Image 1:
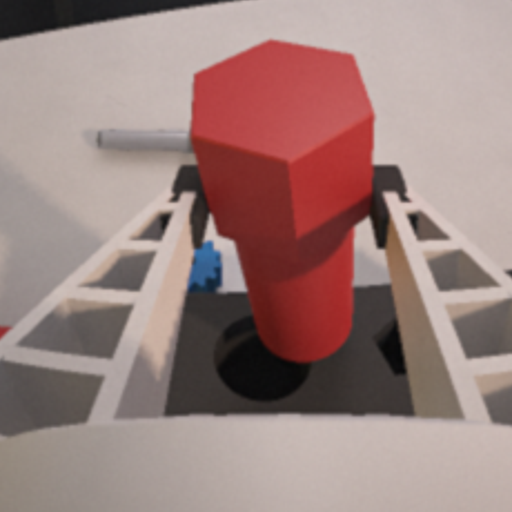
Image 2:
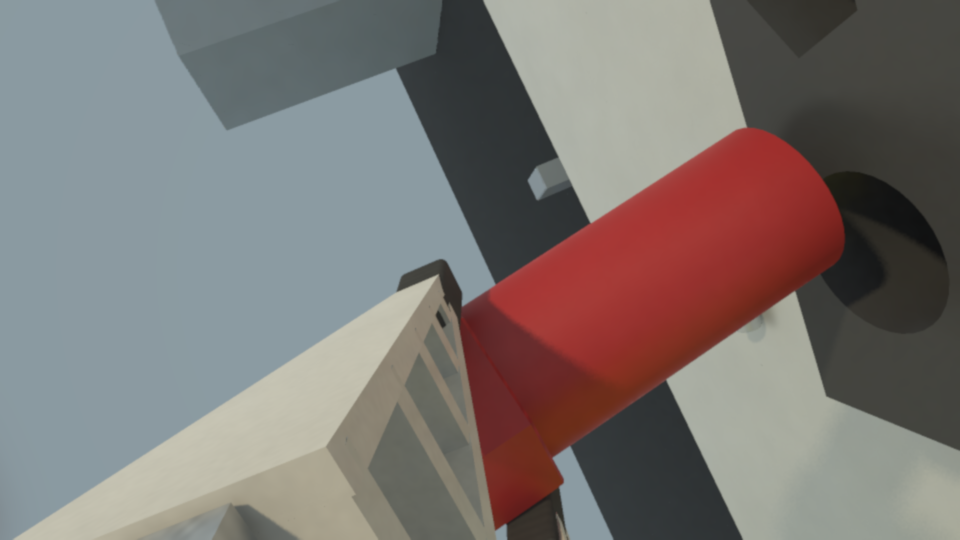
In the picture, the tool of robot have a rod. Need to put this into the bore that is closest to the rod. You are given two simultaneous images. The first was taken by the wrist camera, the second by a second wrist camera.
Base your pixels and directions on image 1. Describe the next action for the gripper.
Tilt the rod's tail end 10° right, pivoting on its tip. Move the rod 10.7 mm left and 13.0 mm closer to the camera. Then slide it straight in.
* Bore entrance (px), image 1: (263, 356)
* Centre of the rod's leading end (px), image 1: (304, 319)
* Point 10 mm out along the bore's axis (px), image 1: (264, 344)
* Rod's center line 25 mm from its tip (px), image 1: (299, 280)
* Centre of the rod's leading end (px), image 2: (777, 199)
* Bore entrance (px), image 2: (869, 253)
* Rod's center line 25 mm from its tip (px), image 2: (673, 269)
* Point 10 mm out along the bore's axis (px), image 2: (825, 274)
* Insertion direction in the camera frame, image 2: [0.90, -0.39, 0.19]
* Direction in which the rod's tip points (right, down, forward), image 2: [0.84, -0.54, 0.12]
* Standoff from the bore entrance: 8.4 mm
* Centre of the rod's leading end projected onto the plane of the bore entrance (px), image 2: (813, 183)
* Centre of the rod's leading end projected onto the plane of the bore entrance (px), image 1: (301, 329)
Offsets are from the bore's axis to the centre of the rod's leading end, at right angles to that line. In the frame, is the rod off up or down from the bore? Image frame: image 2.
up
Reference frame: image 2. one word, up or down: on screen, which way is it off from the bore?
up
